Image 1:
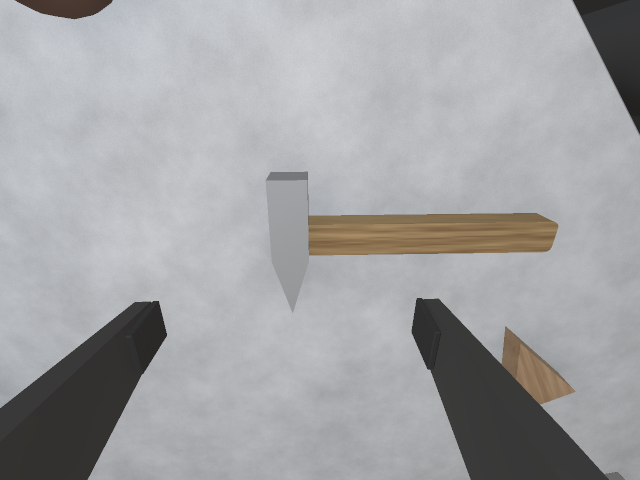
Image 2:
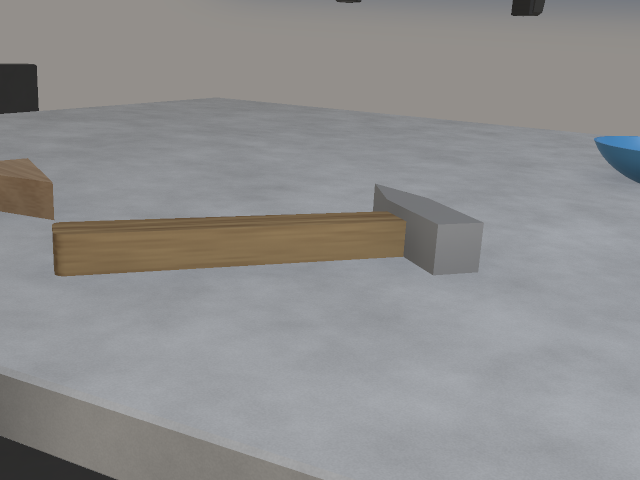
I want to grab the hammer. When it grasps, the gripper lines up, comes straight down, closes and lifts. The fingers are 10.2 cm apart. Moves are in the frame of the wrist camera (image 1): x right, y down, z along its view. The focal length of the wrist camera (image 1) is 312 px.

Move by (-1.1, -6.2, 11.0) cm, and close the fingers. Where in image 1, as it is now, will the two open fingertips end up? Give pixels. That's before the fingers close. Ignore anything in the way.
(222, 199) and (356, 199)

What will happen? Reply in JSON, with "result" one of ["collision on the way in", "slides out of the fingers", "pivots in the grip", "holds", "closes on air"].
{"result": "holds"}
